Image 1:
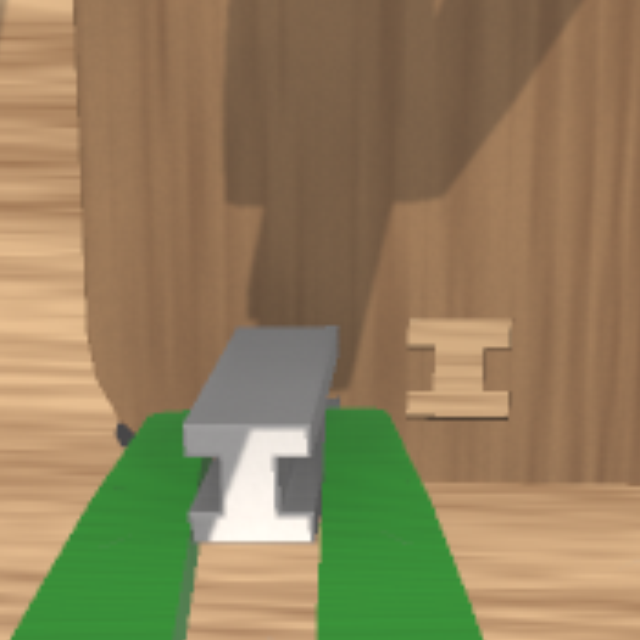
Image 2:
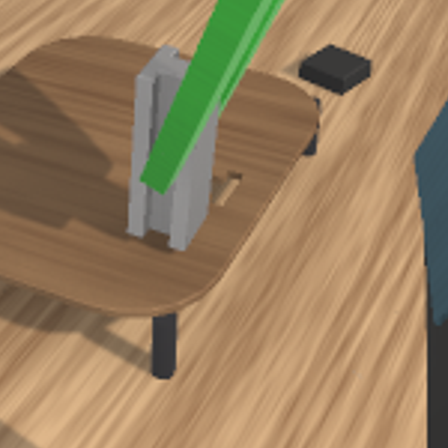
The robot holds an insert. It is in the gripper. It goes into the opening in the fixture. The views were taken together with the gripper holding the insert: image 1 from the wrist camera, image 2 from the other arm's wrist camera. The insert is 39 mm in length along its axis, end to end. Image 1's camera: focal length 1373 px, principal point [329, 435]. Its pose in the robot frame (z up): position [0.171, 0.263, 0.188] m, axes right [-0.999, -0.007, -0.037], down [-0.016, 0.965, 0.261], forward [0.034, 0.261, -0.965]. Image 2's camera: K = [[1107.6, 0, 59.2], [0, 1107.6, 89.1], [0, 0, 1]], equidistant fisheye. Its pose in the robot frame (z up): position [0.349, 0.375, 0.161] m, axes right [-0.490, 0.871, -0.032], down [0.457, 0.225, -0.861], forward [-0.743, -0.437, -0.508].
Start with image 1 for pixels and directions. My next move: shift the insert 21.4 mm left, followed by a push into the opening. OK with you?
Not yet. That move goes the wrong way. Tilt the insert's tail end 2.3° right and 3.8° toward the top of the picture, pivoting on its tip. Shift the insert 21.4 mm right. Then slide it straight in.

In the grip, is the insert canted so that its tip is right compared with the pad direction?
yes
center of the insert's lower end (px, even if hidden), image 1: [289, 374]
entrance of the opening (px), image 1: [459, 370]
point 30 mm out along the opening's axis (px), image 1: [474, 431]
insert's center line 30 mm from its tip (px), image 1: [260, 455]
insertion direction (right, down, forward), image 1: [0.04, -0.26, 0.96]
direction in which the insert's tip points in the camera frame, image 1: [0.08, -0.32, 0.94]
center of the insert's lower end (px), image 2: [167, 225]
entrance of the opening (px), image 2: [206, 182]
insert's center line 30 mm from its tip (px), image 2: [177, 107]
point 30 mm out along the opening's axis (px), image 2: [211, 65]
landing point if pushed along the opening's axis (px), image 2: [167, 235]
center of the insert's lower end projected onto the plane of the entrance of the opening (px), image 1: [291, 370]

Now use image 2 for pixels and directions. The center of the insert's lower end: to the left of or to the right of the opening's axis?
left

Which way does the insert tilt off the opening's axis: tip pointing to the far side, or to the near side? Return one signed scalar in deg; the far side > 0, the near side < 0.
+3.5

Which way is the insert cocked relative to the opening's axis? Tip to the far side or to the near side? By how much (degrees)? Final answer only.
far side, 3.5°

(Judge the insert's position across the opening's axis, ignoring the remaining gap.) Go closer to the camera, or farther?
Farther.

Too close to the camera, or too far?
Too close.
